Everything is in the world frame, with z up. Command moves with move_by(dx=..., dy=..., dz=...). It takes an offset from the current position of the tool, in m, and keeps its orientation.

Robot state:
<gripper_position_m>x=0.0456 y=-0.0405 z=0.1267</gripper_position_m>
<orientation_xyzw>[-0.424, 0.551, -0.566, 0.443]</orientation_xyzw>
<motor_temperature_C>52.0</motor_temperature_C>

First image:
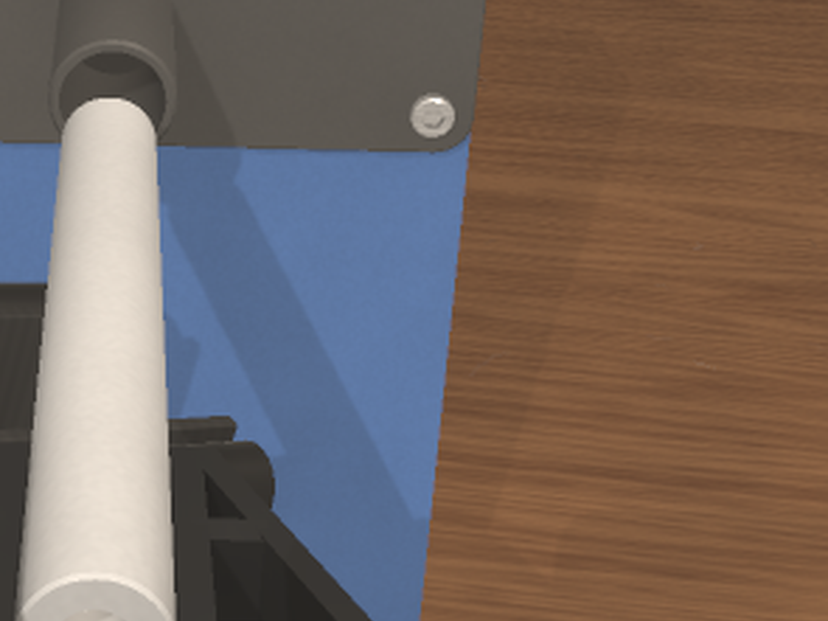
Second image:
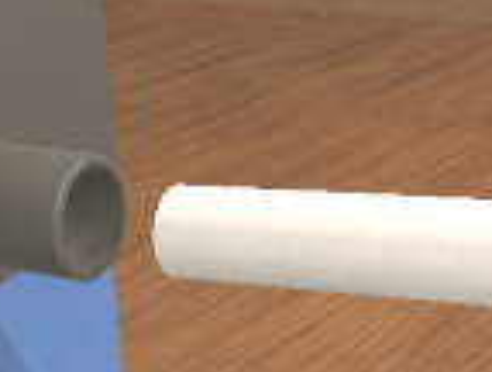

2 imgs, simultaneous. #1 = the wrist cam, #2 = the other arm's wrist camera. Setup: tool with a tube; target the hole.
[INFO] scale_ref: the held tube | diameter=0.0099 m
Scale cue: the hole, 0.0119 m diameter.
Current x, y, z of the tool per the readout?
x=0.0456 y=-0.0405 z=0.1267

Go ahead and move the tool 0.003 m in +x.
move_by(dx=0.0030, dy=0.0000, dz=0.0000)
